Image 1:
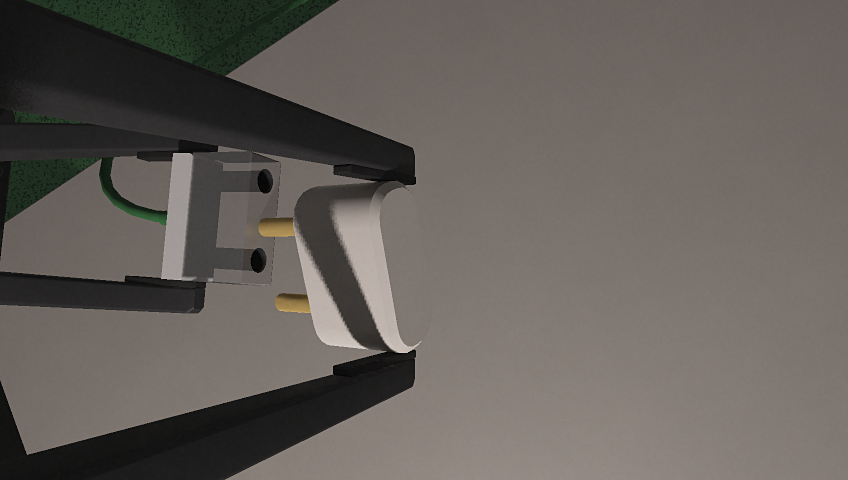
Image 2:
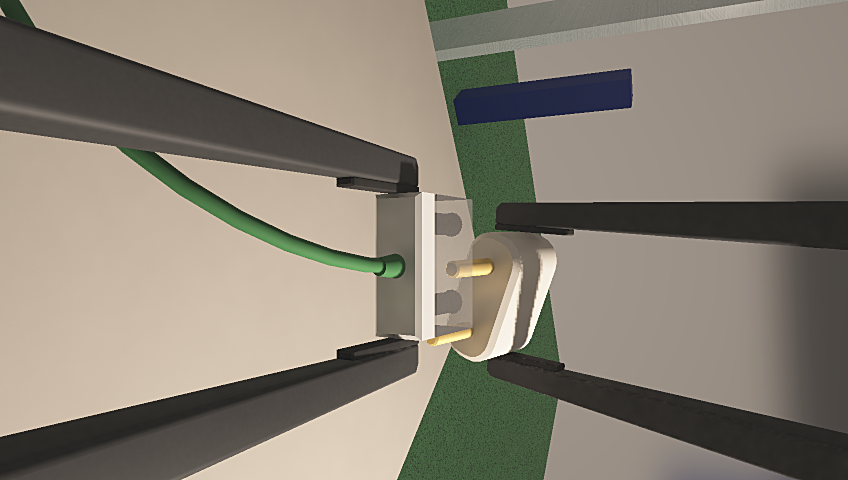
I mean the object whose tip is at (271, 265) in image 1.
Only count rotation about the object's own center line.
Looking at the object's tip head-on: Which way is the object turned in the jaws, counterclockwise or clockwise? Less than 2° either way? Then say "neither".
clockwise
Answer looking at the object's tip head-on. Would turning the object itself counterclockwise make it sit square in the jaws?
yes
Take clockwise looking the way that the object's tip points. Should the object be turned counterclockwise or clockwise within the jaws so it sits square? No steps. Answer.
clockwise
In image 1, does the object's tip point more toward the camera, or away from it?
away
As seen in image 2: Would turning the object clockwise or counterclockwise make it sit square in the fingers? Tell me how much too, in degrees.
counterclockwise, 16.8°
